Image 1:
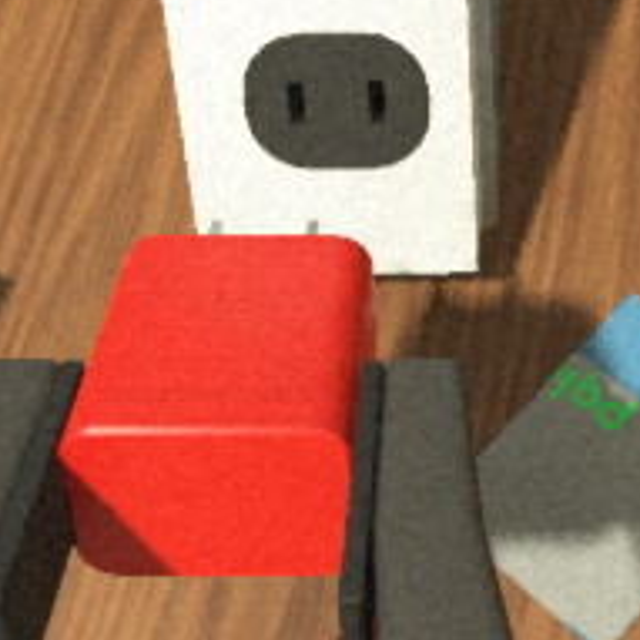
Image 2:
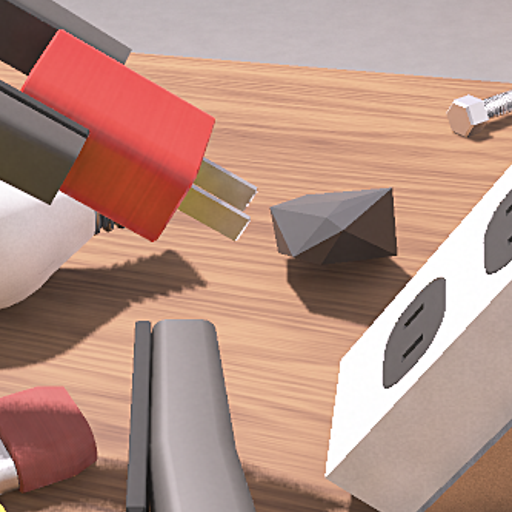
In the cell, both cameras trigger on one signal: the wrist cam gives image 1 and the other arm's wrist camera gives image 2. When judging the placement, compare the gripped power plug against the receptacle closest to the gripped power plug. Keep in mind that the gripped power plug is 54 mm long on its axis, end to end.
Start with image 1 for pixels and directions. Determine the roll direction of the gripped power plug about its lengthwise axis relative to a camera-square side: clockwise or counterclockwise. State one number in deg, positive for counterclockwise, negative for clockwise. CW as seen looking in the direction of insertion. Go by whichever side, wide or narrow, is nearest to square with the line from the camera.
15
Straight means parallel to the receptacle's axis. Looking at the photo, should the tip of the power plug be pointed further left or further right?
It should be pointed further right.
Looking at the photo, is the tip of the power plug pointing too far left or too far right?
It's pointing too far left.
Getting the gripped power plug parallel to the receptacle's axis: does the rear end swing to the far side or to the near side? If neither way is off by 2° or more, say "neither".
neither
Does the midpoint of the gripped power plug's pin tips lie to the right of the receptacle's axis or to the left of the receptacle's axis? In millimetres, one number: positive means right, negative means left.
-4.1
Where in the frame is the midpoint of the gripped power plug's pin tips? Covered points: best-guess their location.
(267, 239)
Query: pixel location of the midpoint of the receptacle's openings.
(336, 103)
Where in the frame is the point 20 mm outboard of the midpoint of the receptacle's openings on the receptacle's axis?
(321, 160)
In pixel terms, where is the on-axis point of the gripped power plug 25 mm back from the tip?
(244, 347)
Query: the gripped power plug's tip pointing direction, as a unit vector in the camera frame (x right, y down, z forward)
[0.00, -0.58, 0.82]
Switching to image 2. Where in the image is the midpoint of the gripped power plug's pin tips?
(247, 214)
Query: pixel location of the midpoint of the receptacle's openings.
(412, 331)
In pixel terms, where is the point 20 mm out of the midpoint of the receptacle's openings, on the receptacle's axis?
(337, 284)
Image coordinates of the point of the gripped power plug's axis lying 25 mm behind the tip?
(146, 157)
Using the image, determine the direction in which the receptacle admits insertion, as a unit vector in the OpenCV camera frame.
[0.84, 0.52, 0.14]
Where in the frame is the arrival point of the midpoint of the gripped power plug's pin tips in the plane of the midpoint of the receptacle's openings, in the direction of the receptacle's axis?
(414, 320)
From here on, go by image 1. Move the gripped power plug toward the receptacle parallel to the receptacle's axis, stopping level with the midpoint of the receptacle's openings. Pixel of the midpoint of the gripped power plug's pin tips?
(309, 101)
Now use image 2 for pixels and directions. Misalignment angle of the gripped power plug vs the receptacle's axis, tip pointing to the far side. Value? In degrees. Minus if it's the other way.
1
